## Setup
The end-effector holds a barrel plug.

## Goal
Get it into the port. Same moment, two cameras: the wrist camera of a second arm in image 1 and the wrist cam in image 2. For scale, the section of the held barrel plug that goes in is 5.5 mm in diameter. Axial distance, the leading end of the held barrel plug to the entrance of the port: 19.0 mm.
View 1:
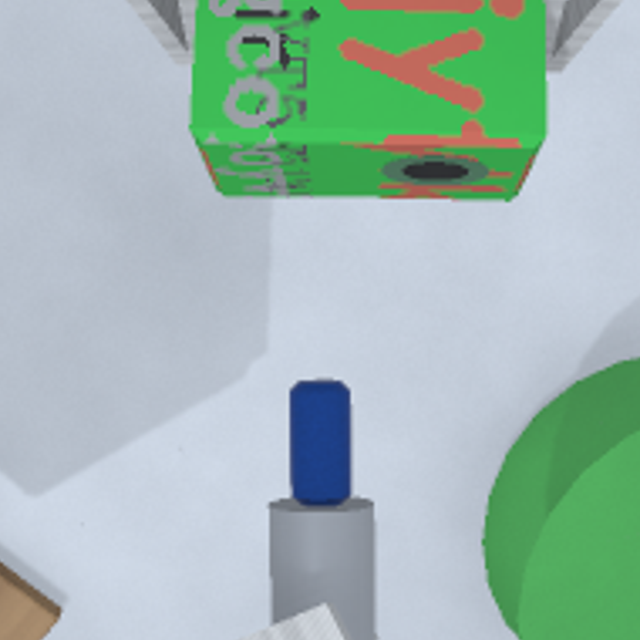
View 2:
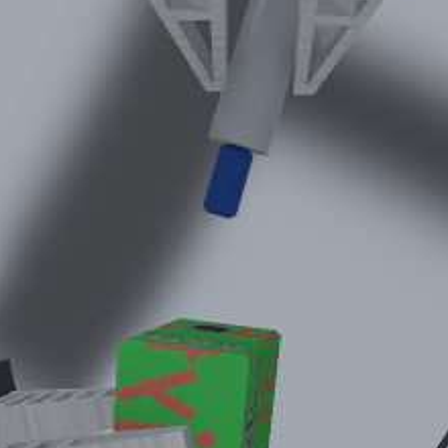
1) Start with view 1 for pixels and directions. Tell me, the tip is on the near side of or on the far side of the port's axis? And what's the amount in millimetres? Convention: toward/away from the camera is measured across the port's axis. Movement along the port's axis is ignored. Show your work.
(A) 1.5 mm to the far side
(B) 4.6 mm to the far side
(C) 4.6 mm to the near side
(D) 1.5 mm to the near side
View 1: tip at [319, 380], port at [435, 171]
View 2: tip at [218, 215], port at [211, 328]
Let g be the gap along the axis, d the offset away from view 1's camera, and s the offset to the right in view 1
s ≈ -10.0 mm
In view 1 it looks 18.5 mm out along the axis: 0.96 g + 0.28 d + 0.01 s = 18.5
In view 2 it looks -0.7 mm across the axis (right is positive): 0.98 d + 0.22 s = -0.7
Solving: g = 18.9 mm, d = 1.5 mm
So: A

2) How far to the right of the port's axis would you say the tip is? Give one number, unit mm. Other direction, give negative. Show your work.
Tip at [319, 380], port at [435, 171]
Gap along the axis ≈ 19.0 mm
Pushed straight in, it lands at [324, 174]
Its miss has a component of 110.9 px left
Scale that way ≈ 11.13 px/mm
Offset = 110.9 / 11.13 = 10.0 mm
So: -10.0

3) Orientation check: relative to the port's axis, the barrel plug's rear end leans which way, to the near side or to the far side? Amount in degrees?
Far side, 10°
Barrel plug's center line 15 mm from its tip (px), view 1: [322, 547]
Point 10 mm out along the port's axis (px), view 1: [434, 279]
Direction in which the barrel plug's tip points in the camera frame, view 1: [-0.01, -0.99, -0.16]
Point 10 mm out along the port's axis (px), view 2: [216, 269]
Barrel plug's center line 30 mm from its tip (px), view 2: [272, 31]
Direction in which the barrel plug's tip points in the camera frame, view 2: [-0.28, 0.95, 0.13]
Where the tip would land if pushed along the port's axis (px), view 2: [206, 338]
